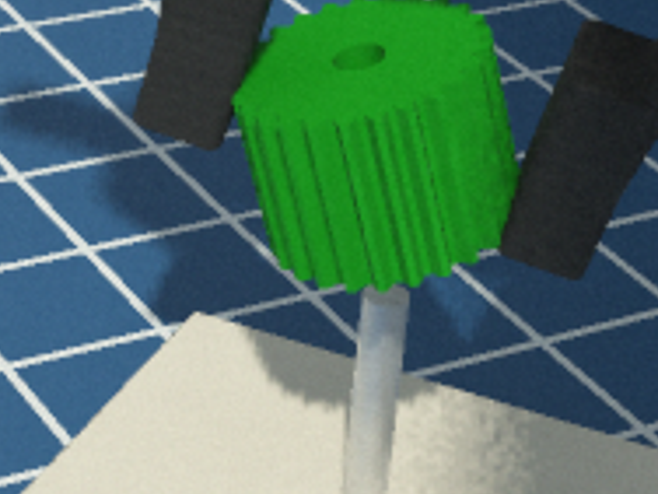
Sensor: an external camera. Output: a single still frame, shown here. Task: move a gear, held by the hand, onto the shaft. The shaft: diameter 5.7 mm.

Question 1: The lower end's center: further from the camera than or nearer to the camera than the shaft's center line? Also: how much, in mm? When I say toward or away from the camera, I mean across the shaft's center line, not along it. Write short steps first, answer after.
Lower end at (396, 218), shaft at (386, 294)
Gap along the axis ≈ 13.7 mm
Pushed straight on, it lands at (385, 318)
Its miss has a component of 23.5 px nearer to the camera
Scale that way ≈ 4.29 px/mm
Offset = 23.5 / 4.29 = 5.5 mm
Answer: 5.5 mm nearer

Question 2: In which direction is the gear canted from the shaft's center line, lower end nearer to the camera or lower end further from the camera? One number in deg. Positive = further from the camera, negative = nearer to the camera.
4

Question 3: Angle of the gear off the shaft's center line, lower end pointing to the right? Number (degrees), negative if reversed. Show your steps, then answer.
Lower end at (396, 218)
20 mm back along its center line: (362, 71)
If it were straight, that would be at (412, 65)
The difference has a component of 49.4 px to the left
At about 8.84 px/mm, that's 49.4 / 8.84 = 5.6 mm
Its rear end leans asin(5.6 / 20) = 16° that way, so its lower end points to the right
Answer: 16

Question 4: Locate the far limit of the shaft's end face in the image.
(387, 282)

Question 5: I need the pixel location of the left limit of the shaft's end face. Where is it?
(362, 292)

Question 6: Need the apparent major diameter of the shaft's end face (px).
47

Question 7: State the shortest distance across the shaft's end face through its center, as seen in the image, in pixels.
24

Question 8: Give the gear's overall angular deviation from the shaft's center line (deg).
17
